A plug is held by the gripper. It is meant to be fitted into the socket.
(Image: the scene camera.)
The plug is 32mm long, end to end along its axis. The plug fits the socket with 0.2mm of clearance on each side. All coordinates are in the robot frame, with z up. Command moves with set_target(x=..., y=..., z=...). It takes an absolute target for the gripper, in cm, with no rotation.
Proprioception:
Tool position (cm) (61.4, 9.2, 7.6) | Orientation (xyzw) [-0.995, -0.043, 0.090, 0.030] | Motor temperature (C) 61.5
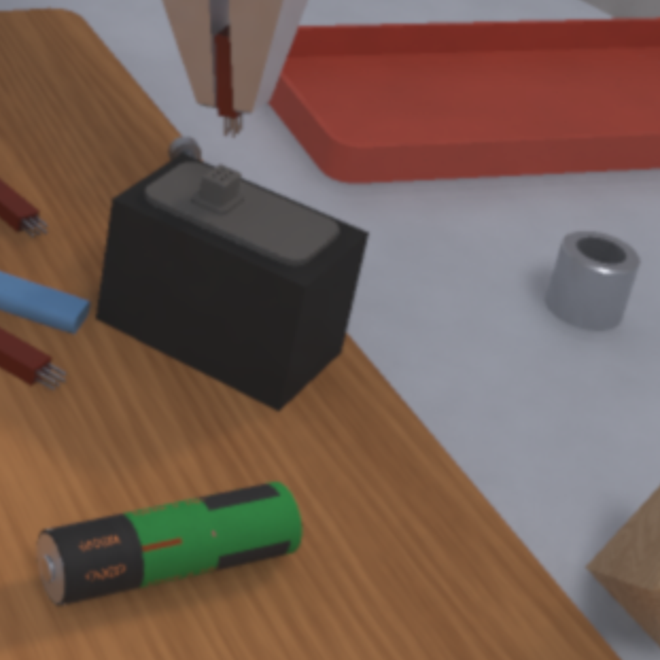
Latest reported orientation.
[-0.995, -0.043, 0.090, 0.030]
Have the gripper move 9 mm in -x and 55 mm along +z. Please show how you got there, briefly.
Now at (61.4, 9.2, 7.6)
Move by (-0.9, 0.0, 5.5)
x: 61.4 - 0.9 = 60.5
y: 9.2 + 0.0 = 9.2
z: 7.6 + 5.5 = 13.1
Answer: set_target(x=60.5, y=9.2, z=13.1)
